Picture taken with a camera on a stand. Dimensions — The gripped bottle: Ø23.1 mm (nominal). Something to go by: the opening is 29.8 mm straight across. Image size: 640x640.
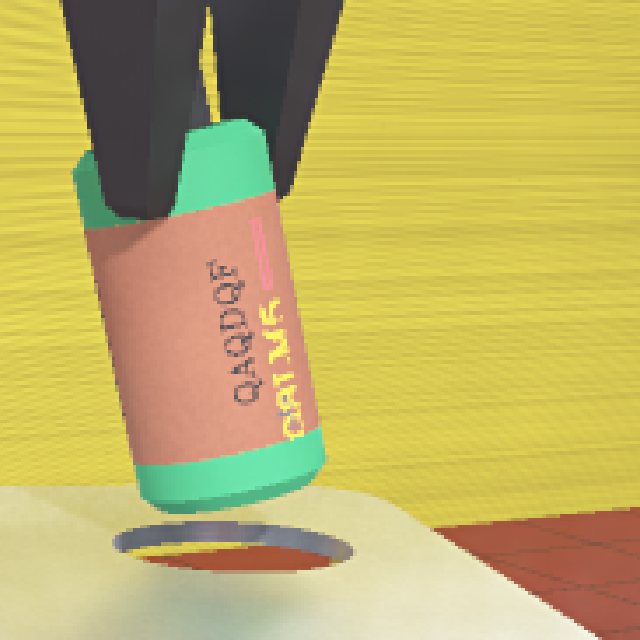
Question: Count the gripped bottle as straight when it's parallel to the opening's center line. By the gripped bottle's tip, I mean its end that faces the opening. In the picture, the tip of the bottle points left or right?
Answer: right
